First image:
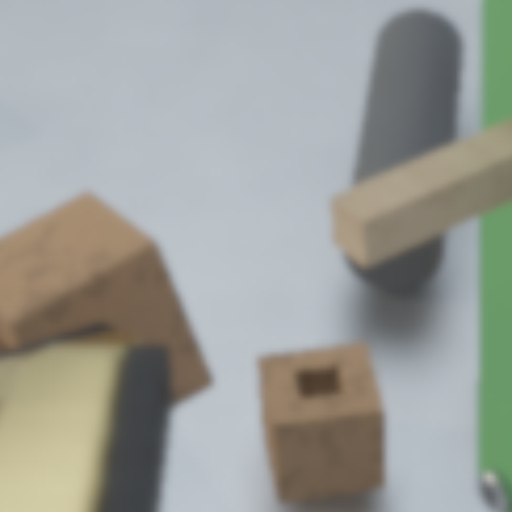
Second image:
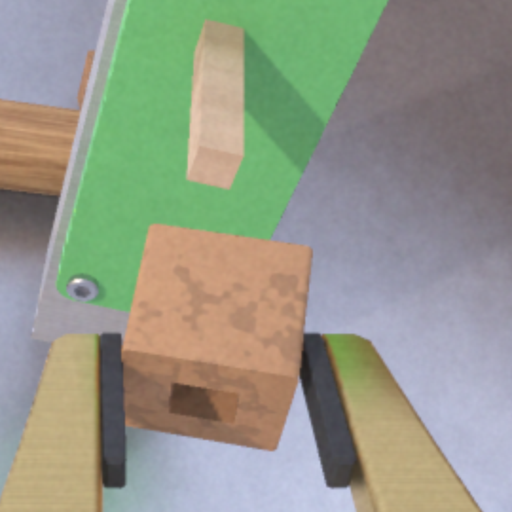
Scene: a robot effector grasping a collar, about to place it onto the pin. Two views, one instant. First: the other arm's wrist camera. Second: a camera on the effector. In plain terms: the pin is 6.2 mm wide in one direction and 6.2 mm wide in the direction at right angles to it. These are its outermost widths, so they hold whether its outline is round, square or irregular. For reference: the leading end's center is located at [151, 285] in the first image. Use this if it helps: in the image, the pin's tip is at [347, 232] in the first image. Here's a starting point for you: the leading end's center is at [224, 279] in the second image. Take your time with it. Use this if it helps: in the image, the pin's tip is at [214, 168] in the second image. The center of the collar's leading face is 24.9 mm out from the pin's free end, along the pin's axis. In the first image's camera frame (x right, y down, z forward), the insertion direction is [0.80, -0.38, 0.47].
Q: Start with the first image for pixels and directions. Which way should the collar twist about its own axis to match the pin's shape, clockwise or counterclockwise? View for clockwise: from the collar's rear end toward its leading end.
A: Clockwise
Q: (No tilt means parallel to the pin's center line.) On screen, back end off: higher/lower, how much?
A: Lower, 6°
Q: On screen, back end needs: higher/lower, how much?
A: Higher, 6°
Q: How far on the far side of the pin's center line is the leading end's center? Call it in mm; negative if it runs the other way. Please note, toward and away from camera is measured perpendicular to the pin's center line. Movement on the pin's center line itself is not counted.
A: -3.0
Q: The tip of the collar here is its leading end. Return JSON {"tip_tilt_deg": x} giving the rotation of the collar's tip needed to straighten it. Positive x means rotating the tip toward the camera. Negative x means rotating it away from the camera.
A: {"tip_tilt_deg": -10}
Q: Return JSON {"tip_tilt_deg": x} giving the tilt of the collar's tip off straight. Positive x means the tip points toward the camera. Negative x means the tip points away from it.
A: {"tip_tilt_deg": 10}
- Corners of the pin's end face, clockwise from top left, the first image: [329, 196], [363, 221], [364, 268], [331, 242]
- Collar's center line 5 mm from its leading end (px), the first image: [109, 309]
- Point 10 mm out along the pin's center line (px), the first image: [271, 265]
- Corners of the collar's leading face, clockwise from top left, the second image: [149, 220], [314, 244], [290, 331], [146, 308]
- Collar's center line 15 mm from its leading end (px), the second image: [205, 391]
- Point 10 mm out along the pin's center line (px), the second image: [213, 218]
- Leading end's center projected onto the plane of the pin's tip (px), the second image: [226, 144]
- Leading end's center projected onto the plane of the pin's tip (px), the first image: [347, 200]
